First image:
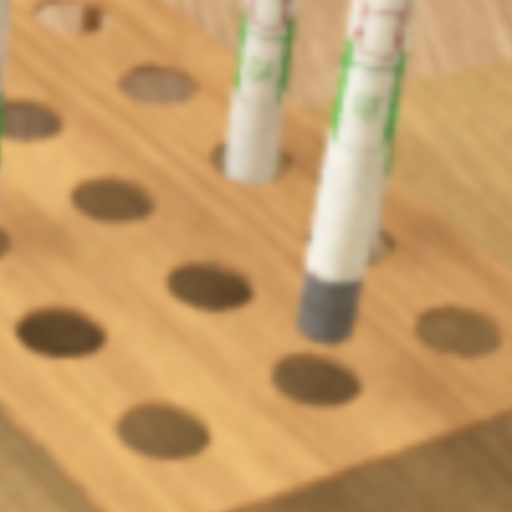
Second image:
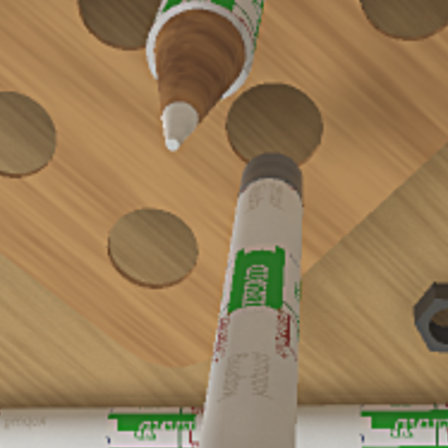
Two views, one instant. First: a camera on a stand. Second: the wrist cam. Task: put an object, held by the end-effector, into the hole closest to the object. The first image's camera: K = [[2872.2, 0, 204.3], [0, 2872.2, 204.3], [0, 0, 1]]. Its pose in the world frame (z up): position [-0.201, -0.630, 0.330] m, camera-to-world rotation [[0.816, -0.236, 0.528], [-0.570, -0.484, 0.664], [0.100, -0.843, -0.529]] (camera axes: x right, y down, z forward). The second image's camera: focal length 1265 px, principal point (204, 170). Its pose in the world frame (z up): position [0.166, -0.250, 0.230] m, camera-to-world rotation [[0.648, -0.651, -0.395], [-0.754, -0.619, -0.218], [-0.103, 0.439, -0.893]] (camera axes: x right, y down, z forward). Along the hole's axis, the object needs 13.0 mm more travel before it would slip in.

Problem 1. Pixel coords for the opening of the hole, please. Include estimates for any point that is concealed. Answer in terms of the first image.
(317, 379)
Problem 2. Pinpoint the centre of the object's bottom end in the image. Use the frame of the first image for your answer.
(323, 333)
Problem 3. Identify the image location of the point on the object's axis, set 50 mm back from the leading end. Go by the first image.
(370, 84)
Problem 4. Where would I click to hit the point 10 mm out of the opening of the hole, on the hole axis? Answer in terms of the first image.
(323, 335)
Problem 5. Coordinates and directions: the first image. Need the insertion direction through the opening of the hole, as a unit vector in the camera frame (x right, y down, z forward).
[-0.10, 0.84, 0.53]
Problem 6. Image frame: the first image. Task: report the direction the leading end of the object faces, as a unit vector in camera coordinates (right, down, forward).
[-0.14, 0.88, 0.44]
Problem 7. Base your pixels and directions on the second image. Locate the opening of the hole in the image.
(274, 128)
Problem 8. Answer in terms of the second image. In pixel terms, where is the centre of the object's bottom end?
(272, 179)
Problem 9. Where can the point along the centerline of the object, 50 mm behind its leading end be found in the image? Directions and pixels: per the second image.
(260, 311)
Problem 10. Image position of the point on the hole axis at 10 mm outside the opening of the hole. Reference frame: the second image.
(271, 152)
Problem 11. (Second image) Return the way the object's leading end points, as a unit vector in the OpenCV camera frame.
[0.08, -0.34, 0.93]
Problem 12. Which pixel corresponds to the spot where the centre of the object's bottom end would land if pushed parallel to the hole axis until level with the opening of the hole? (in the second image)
(276, 147)
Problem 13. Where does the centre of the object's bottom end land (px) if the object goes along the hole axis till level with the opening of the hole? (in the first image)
(315, 390)
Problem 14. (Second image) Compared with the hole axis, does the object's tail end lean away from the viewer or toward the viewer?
Toward
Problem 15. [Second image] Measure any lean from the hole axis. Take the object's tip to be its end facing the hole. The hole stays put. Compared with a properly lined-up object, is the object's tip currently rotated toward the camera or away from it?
The tip is rotated 6° away from the camera.
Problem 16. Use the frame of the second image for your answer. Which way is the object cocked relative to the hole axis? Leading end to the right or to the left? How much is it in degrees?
Left, 1°
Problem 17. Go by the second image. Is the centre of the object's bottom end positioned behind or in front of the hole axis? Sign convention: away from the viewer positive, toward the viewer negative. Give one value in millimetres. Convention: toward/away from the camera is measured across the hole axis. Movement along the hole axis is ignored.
4
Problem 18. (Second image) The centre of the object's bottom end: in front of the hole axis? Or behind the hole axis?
Behind
